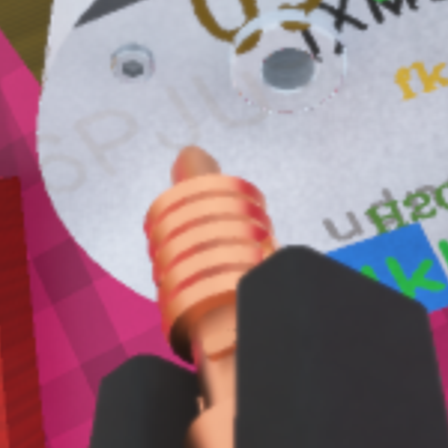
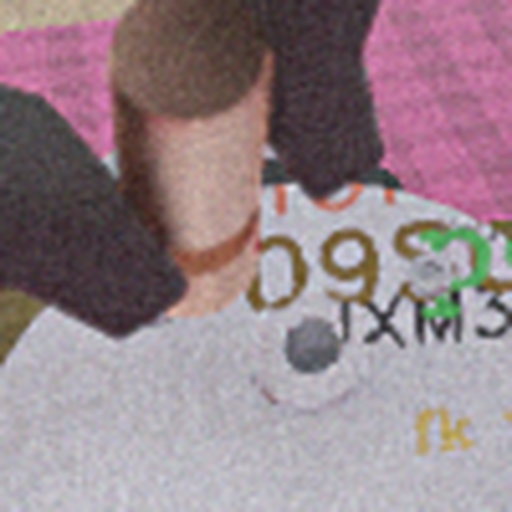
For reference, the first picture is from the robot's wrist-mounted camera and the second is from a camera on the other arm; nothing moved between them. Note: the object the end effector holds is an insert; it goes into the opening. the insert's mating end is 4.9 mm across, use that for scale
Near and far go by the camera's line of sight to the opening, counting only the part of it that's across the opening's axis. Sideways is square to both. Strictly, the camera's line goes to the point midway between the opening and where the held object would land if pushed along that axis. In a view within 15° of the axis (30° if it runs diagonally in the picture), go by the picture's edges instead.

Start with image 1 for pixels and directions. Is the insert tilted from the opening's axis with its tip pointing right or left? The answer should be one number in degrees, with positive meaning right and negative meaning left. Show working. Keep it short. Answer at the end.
Tip at (191, 155)
10 mm back along its center line: (209, 235)
If it were straight, that would be at (193, 232)
The difference has a component of 15.6 px right
At about 11.22 px/mm, that's 15.6 / 11.22 = 1.4 mm
Its tail end leans asin(1.4 / 10) = 8° that way, so its tip points left
Final answer: -8
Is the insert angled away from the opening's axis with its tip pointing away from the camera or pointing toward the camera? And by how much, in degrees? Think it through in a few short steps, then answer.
If it were straight, the insert would be seen about 43° from end-on
It's seen about 46° from end-on
Its tail end leans 46 - 43 = 3° away from the camera, so its tip points toward the camera
Final answer: toward, 3 degrees
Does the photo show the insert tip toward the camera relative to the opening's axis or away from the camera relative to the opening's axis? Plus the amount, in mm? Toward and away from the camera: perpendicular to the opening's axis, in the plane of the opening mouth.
0.0 mm
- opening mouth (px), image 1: (288, 70)
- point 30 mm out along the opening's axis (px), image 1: (323, 299)
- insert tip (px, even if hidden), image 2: (191, 280)
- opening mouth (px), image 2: (311, 346)
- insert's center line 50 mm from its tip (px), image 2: (189, 92)
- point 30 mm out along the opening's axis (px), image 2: (286, 229)
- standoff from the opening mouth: 11.5 mm
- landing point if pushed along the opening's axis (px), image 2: (206, 322)
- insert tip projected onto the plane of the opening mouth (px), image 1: (188, 79)
